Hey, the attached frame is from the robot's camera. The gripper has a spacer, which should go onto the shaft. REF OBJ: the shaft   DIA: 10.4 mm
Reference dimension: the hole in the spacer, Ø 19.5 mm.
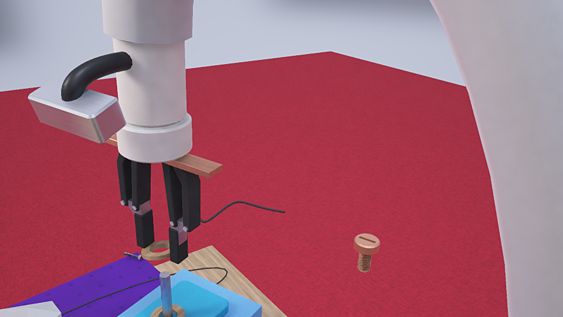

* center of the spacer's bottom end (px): (160, 252)

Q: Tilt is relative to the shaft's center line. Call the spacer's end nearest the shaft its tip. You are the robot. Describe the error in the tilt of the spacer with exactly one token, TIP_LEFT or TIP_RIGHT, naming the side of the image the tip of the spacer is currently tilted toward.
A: TIP_RIGHT
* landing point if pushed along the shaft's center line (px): (162, 278)

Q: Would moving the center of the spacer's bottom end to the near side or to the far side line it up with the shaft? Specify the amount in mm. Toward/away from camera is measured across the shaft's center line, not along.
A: far side, 5.8 mm

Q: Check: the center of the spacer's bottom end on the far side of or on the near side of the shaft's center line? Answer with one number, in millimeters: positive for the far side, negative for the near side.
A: -5.8
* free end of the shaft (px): (164, 274)
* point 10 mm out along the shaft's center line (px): (164, 266)

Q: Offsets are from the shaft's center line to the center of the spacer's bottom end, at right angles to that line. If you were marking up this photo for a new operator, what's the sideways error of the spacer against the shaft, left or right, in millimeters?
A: Left, 2.1 mm

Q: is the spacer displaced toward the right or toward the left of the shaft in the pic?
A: toward the left

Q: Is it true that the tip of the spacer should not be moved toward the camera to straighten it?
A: Yes

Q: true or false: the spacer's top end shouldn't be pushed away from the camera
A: true
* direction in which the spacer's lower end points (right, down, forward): [0.08, 0.97, 0.25]
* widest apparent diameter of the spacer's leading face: 38 px
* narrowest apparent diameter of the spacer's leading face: 15 px
